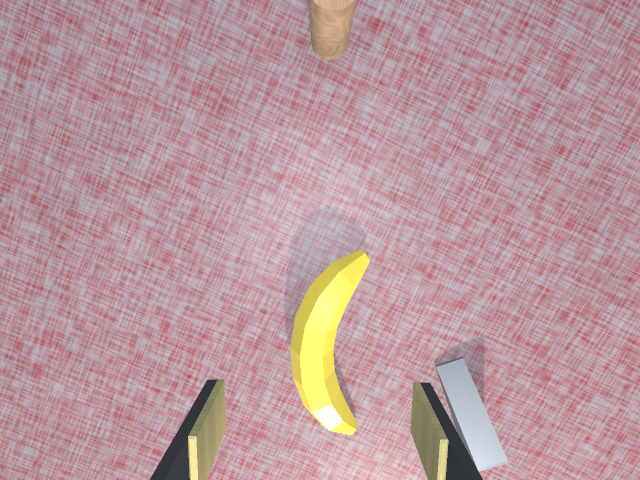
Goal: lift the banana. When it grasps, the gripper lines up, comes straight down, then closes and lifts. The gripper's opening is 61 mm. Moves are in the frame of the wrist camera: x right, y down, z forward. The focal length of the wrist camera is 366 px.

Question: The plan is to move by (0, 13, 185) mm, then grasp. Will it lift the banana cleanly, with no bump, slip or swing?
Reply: Yes.
